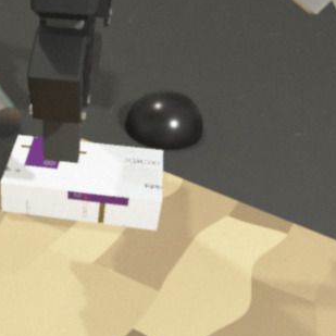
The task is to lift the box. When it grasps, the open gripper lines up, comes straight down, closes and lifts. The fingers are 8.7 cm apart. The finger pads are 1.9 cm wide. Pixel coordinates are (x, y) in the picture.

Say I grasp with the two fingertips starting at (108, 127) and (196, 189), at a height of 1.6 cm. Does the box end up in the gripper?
No
